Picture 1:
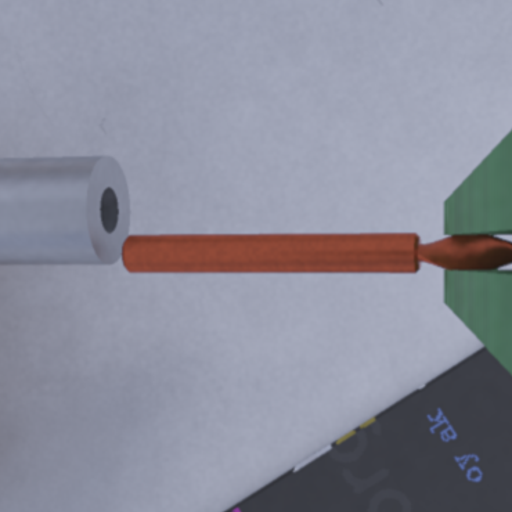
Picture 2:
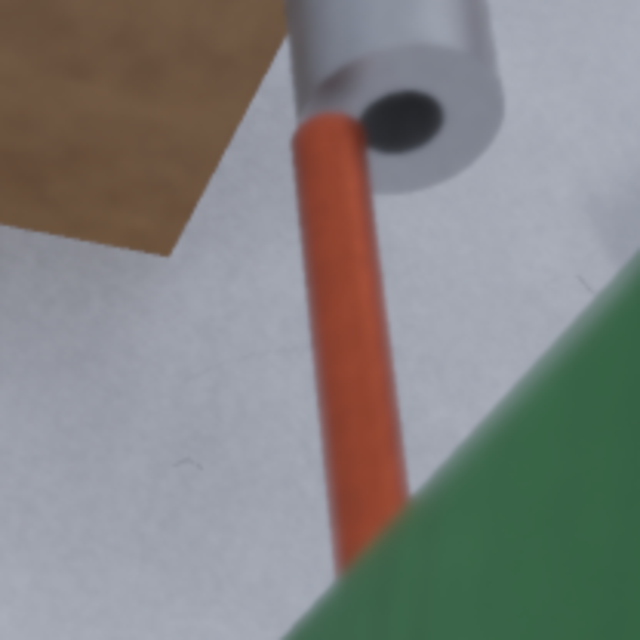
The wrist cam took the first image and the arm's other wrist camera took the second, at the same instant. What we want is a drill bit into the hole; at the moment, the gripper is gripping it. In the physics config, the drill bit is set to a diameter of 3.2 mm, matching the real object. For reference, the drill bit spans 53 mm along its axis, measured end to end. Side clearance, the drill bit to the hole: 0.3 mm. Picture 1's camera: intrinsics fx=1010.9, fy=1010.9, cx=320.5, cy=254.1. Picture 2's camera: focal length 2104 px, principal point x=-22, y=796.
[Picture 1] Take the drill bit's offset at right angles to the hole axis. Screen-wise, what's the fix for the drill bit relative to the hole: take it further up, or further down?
Take it further up on the screen.
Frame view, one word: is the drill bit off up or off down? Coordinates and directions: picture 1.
down
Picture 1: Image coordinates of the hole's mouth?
x=109, y=210
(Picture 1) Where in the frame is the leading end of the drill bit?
x=127, y=253
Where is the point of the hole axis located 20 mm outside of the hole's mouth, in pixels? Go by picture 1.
x=349, y=207
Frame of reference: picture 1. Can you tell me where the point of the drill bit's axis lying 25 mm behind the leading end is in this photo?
x=433, y=253
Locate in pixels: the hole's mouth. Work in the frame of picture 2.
x=400, y=122
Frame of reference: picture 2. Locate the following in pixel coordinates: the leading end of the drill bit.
x=327, y=134
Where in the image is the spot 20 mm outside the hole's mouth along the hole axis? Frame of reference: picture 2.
x=451, y=499
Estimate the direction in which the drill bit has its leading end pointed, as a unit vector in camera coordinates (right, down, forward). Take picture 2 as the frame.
[-0.01, -0.89, 0.46]
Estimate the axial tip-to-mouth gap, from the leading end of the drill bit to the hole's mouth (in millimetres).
1 mm
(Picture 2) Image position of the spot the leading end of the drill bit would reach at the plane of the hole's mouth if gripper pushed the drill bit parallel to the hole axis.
x=324, y=109
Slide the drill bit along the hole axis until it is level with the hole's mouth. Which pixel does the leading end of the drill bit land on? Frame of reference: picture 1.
x=110, y=253
